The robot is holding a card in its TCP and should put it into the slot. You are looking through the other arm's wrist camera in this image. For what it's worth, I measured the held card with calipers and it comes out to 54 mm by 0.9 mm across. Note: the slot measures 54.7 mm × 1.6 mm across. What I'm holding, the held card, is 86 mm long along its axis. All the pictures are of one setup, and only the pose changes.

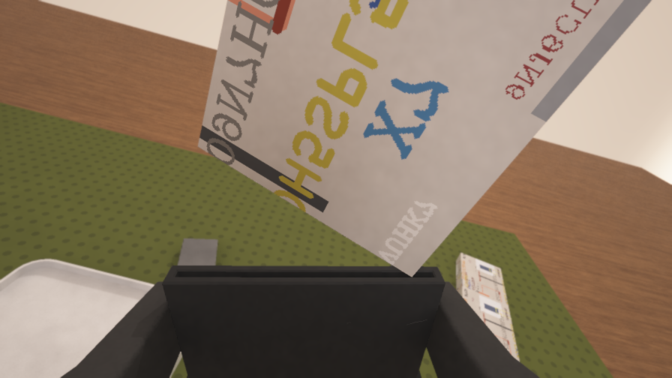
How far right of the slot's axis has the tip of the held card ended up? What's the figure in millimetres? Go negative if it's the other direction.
-1.7
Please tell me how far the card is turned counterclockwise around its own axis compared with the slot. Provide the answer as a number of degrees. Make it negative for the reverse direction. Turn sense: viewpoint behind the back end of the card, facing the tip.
-23
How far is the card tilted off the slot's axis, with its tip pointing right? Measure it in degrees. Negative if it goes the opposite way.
-19
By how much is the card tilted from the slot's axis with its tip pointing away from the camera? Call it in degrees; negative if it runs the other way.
8
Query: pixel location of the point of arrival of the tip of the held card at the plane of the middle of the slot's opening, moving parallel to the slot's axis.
[301, 251]
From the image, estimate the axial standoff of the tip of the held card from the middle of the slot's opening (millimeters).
11.5

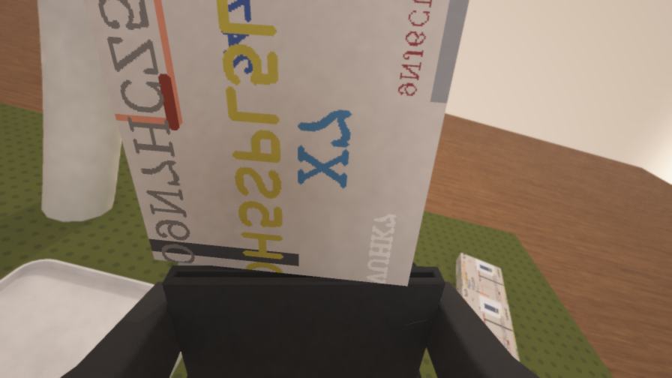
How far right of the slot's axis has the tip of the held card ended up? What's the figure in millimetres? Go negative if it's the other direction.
-6.3
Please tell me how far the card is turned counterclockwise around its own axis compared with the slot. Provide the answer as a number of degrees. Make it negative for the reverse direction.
-8
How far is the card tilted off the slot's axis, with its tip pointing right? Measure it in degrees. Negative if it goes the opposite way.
0
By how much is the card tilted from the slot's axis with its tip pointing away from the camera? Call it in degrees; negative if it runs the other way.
-1
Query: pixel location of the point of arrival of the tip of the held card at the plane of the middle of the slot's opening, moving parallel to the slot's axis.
[279, 272]
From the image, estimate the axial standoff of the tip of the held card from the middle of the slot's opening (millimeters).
0.3

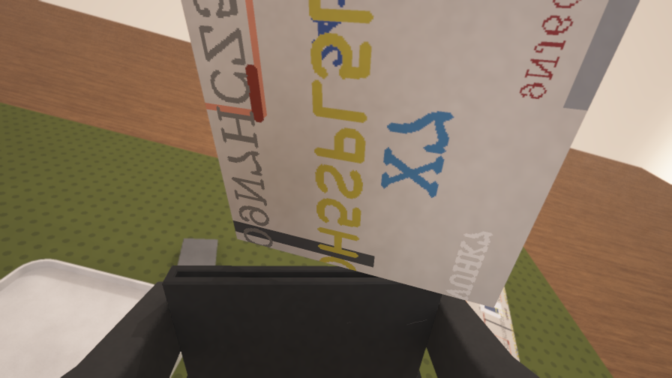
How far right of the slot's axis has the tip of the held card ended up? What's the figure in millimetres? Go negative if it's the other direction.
9.0
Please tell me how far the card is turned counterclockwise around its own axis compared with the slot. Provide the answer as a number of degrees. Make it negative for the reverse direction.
-22
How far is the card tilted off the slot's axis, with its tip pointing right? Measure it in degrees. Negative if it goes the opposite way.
3
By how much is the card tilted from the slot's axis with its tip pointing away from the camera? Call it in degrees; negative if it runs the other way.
6
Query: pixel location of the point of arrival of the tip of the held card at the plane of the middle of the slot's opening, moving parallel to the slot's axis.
[351, 280]
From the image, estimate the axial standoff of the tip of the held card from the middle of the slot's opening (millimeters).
3.3

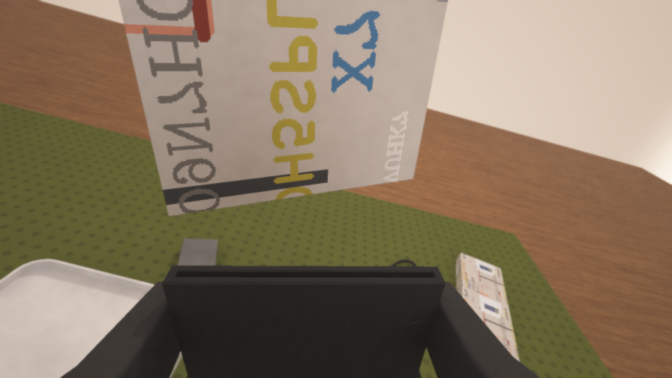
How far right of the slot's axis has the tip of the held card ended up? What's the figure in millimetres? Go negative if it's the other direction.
-0.7
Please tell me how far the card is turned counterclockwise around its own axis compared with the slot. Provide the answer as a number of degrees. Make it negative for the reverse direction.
19
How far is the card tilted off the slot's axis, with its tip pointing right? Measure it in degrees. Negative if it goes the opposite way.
0
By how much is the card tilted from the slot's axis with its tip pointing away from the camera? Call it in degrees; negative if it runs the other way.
0
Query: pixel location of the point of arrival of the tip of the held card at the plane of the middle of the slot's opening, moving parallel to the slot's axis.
[306, 246]
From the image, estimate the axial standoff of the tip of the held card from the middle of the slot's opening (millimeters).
14.2
